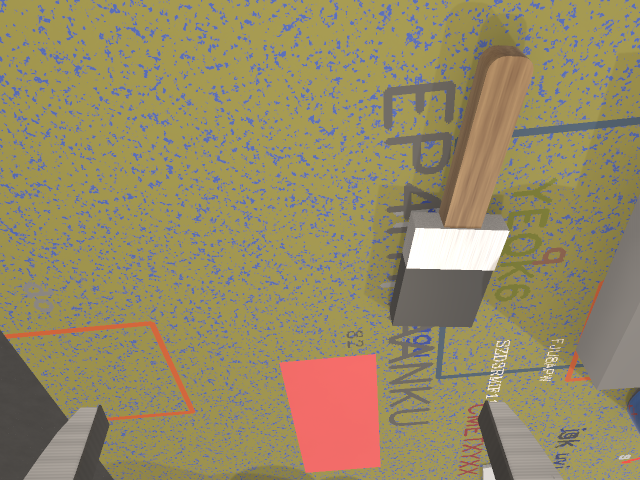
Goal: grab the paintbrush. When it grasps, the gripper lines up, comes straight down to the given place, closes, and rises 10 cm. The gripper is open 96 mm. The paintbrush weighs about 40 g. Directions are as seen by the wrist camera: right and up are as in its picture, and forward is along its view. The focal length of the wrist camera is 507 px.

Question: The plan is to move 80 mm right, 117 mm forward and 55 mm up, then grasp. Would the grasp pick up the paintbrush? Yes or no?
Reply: Yes

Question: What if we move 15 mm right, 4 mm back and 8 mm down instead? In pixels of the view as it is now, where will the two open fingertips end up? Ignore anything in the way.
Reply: (161, 454) and (547, 447)

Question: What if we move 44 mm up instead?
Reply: (105, 240) and (481, 240)

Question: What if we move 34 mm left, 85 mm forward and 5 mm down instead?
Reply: (110, 356) and (339, 354)

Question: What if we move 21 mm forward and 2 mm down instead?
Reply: (136, 398) and (458, 394)
